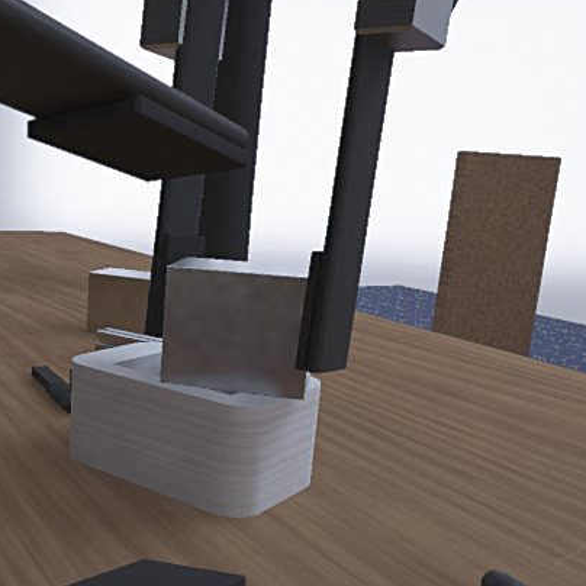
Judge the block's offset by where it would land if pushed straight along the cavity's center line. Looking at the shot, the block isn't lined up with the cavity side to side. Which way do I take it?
Left

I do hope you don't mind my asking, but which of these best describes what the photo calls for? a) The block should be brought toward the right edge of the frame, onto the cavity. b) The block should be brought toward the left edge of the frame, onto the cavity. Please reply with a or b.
b

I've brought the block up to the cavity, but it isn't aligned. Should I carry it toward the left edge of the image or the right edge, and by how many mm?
The left edge, 11.6 mm

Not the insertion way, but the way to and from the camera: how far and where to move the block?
8.3 mm farther from the camera

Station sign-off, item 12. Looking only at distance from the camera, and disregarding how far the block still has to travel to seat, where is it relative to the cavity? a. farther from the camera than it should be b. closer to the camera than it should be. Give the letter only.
b
